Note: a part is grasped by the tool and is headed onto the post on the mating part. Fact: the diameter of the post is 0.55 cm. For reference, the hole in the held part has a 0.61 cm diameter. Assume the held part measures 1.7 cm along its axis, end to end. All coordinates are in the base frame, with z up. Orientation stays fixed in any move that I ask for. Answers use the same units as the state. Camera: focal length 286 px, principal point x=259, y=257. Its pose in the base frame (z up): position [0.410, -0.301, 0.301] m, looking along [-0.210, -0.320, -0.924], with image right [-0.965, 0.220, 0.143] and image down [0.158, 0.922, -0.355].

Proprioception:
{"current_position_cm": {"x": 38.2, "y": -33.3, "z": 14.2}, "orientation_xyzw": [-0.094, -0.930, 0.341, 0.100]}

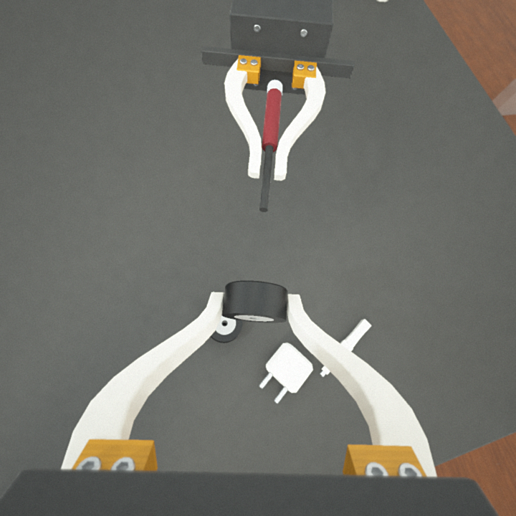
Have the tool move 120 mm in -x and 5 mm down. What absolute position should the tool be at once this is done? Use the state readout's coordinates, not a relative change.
{"x": 26.2, "y": -33.3, "z": 13.7}
